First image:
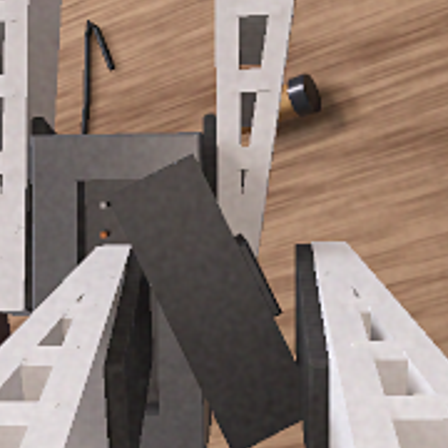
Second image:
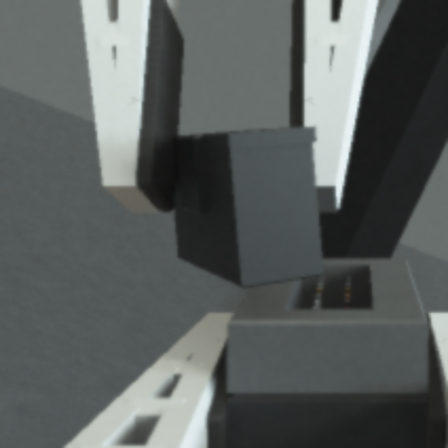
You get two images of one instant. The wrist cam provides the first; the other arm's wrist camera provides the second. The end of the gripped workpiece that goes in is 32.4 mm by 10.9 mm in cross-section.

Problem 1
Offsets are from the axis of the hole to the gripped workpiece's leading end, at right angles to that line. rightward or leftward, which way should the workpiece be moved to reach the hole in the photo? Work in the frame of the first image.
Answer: leftward

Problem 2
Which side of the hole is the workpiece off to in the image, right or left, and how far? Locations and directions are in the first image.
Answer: Right, 12.5 mm

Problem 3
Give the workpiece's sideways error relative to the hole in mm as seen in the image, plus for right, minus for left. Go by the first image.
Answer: +12.5 mm

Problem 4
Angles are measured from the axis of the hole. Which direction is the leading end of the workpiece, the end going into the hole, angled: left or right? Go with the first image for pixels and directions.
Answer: left

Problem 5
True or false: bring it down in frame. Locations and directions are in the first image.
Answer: True

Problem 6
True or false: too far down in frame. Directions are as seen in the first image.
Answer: False

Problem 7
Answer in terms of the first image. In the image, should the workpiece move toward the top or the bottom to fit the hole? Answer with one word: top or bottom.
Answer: bottom

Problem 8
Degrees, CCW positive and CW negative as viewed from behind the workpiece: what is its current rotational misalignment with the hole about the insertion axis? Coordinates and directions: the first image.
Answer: 25°

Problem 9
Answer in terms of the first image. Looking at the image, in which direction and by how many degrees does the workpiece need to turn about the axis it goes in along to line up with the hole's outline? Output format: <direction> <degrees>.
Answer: clockwise 25

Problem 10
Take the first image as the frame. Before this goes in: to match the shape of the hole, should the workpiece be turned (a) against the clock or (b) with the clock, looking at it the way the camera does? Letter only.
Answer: b

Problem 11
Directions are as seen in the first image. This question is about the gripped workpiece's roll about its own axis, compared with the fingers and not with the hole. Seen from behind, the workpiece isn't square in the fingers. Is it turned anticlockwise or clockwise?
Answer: anticlockwise

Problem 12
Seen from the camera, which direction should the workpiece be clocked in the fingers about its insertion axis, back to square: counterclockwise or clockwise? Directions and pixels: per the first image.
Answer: clockwise

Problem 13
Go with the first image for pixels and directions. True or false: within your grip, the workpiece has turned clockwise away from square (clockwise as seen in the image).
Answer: False
